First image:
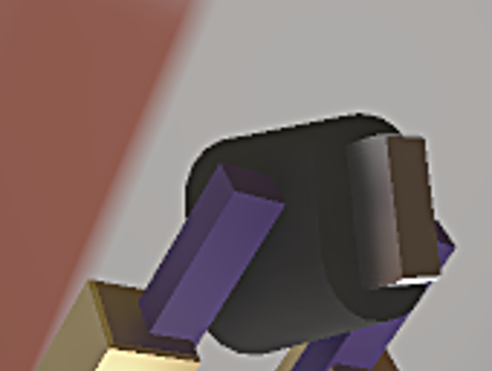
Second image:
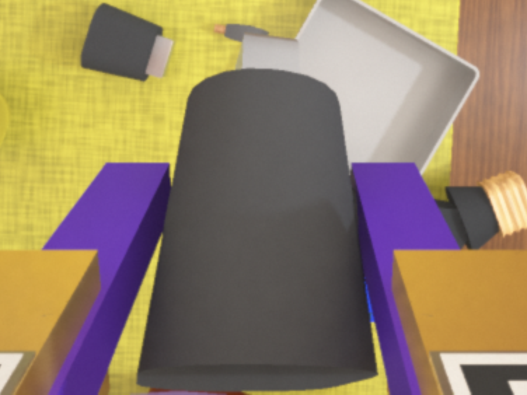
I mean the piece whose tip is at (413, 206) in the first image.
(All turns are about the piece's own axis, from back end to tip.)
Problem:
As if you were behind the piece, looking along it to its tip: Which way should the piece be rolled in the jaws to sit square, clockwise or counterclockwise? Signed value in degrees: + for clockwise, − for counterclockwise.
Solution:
-13
